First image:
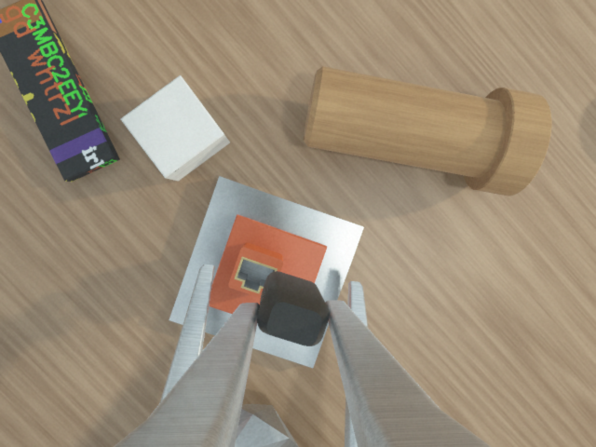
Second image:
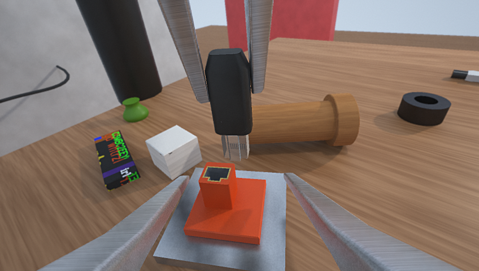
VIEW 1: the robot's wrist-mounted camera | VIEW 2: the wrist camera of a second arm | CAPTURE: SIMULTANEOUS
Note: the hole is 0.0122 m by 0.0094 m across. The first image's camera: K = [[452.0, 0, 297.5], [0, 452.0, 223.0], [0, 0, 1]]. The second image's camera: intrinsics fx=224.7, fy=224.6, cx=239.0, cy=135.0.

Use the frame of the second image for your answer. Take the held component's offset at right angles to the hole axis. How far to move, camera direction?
1.9 mm away from the camera.
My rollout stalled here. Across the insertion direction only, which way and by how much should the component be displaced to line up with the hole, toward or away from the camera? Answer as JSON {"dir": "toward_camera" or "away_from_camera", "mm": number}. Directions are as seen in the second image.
{"dir": "away_from_camera", "mm": 1.9}
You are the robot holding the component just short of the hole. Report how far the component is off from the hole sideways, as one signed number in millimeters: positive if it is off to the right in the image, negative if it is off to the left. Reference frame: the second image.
+11.5 mm
